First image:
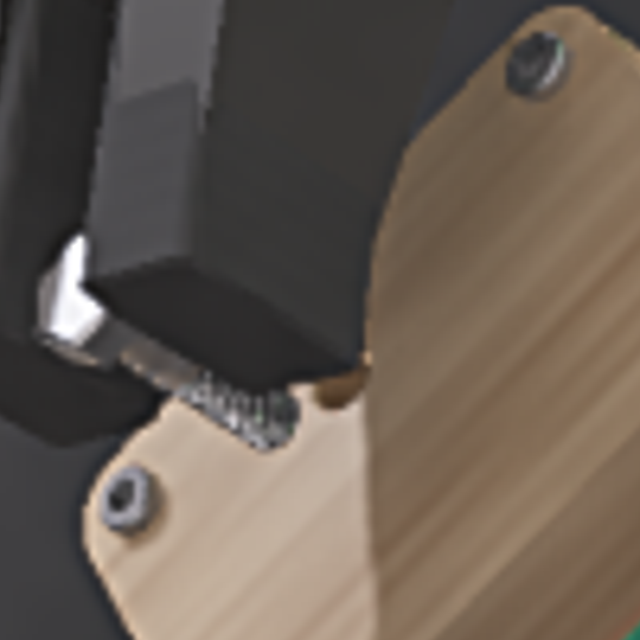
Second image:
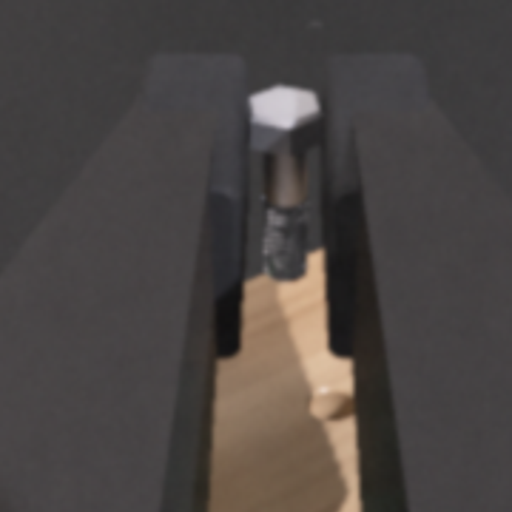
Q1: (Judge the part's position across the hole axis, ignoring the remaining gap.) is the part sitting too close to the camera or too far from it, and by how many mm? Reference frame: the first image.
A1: too close to the camera, 9.9 mm
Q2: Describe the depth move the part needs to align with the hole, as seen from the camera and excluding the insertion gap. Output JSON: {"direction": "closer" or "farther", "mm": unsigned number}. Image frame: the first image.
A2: {"direction": "farther", "mm": 9.9}
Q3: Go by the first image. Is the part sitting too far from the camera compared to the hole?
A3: No
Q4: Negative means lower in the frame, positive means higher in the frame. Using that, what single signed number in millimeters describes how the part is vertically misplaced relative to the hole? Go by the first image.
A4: -5.3 mm
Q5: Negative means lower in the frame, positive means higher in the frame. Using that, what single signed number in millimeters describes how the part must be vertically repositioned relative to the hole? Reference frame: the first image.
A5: +5.3 mm
